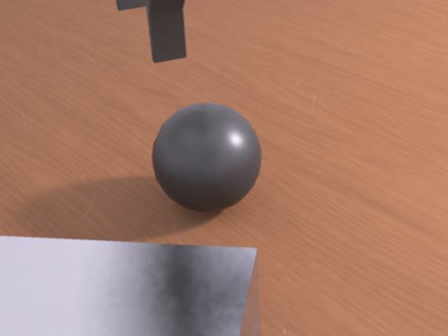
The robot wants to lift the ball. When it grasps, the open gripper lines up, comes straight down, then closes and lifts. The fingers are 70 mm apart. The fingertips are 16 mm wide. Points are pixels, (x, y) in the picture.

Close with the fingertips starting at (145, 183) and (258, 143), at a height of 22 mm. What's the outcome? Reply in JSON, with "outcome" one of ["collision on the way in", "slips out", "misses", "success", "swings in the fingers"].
{"outcome": "success"}
